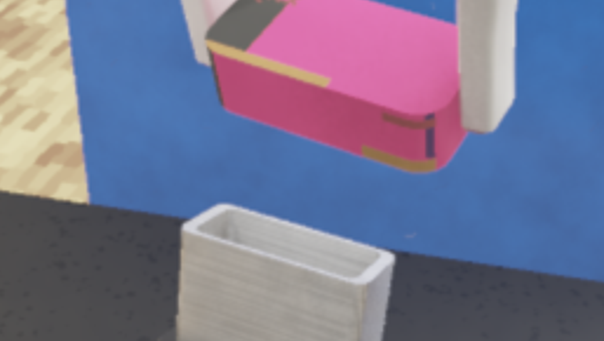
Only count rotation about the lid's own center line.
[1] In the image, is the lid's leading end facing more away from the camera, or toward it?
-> away
